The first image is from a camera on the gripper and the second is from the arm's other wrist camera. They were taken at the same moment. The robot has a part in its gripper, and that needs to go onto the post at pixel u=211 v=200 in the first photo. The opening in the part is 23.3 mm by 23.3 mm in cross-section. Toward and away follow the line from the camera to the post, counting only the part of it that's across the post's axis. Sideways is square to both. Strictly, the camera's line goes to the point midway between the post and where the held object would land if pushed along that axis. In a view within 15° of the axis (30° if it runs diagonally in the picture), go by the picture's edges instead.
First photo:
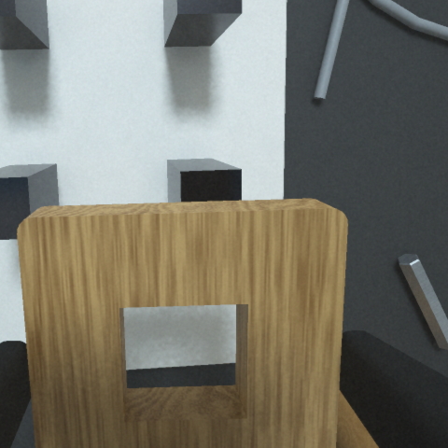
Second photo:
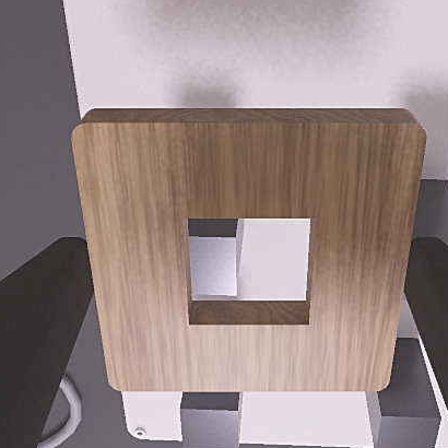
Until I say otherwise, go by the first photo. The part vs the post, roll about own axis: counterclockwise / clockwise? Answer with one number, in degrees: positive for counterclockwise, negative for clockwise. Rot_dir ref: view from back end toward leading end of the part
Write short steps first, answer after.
Across its leading end, its midline runs from (42, 340) to (318, 332)
Matched to the post, that would run from (42, 340) to (318, 332)
So it's rolled about 0°
So: 0
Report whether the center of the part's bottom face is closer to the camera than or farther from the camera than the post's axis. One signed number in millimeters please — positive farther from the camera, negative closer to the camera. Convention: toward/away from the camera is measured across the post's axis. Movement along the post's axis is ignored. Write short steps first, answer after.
The first photo: leading end at (180, 336), post at (211, 200)
The second photo: leading end at (248, 251), post at (201, 266)
Let g be the gap along the axis, d the offset away from the first photo's camera, and s the offset to the right in the first photo
s ≈ -21.8 mm
In the first photo it looks 14.1 mm out along the axis: 0.31 g + 0.89 d + 0.34 s = 14.1
In the second photo it looks -4.7 mm out along the axis: 0.56 g - 0.66 d + 0.51 s = -4.7
Solving: g = 28.3 mm, d = 14.3 mm
So: 14.3
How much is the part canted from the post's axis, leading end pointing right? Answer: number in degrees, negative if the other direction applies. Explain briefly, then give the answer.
Leading end at (180, 336)
10 mm back along its center line: (185, 371)
If it were straight, that would be at (188, 370)
The difference has a component of 3.0 px left
At about 5.56 px/mm, that's 3.0 / 5.56 = 0.5 mm
Its back end leans asin(0.5 / 10) = 3° that way, so its leading end points right
So: 3
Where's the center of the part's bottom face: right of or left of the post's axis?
Left
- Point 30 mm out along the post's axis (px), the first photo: (247, 232)
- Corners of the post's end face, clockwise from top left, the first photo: (180, 171), (241, 169), (241, 229), (181, 231)
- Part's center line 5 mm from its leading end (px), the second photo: (248, 265)
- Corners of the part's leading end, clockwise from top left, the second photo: (80, 107), (416, 107), (380, 365), (117, 365)
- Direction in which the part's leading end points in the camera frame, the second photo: [0.00, -0.50, 0.86]
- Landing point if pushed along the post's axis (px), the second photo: (254, 188)
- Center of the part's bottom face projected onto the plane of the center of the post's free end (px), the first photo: (166, 277)
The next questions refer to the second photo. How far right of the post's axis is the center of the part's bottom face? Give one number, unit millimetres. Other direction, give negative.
9.8
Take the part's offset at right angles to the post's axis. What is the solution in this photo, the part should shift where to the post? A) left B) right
A
